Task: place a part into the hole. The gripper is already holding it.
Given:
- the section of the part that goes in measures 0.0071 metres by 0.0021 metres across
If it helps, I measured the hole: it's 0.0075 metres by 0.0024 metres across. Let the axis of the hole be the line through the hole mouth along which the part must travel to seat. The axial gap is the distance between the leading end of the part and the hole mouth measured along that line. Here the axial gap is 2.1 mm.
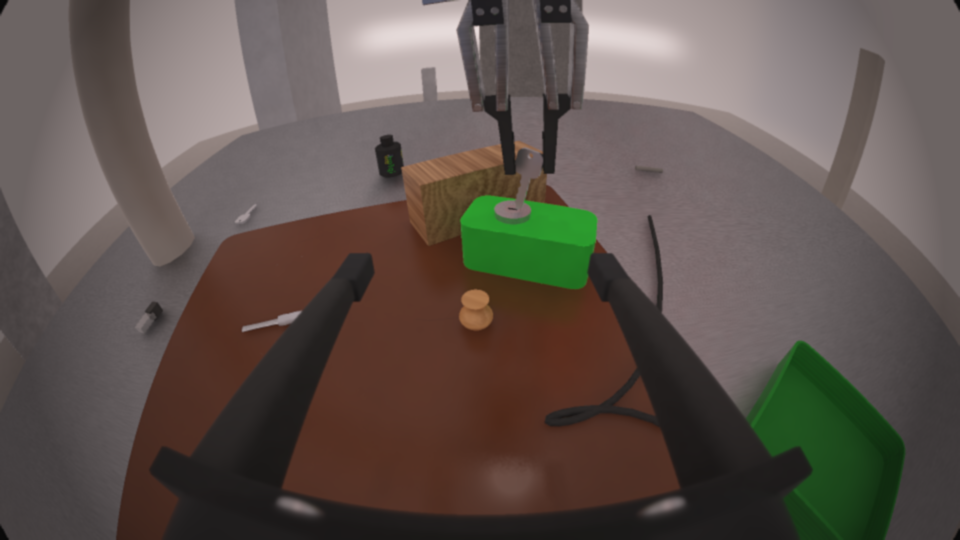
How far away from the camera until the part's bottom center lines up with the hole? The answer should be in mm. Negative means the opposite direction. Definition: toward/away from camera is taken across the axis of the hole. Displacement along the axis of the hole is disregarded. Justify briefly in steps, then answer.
Bottom at (517, 208), hole at (512, 209)
Gap along the axis ≈ 2.1 mm
Pushed straight in, it lands at (517, 211)
Its miss has a component of 2.2 px toward the camera
Scale that way ≈ 0.65 px/mm
Offset = 2.2 / 0.65 = 3.4 mm
Answer: 3.4
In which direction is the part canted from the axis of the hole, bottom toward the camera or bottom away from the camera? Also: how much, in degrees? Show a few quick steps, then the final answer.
If it were straight, the part would be seen about 60° from end-on
It's seen about 63° from end-on
Its tail end leans 63 - 60 = 3° away from the camera, so its bottom points toward the camera
Answer: 3° toward
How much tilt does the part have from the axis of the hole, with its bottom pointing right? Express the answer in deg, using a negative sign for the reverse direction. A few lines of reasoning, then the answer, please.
Bottom at (517, 208)
30 mm back along its center line: (526, 173)
If it were straight, that would be at (518, 172)
The difference has a component of 8.2 px right
At about 1.4 px/mm, that's 8.2 / 1.4 = 5.9 mm
Its tail end leans asin(5.9 / 30) = 11° that way, so its bottom points left
Answer: -11
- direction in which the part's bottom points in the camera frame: [-0.17, 0.77, 0.62]
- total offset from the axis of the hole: 4.9 mm
